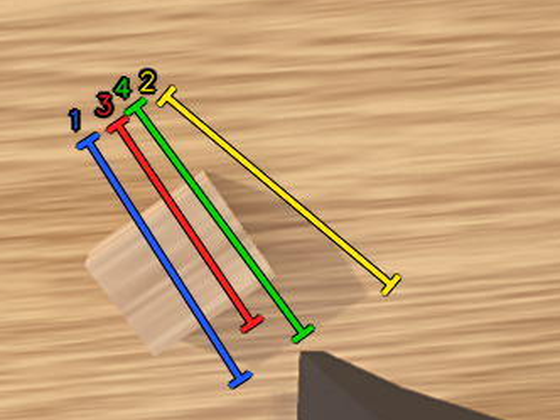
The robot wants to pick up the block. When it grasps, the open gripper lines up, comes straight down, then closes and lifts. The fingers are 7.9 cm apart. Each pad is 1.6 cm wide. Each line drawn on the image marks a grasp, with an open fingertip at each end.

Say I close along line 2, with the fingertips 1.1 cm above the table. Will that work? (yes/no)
no
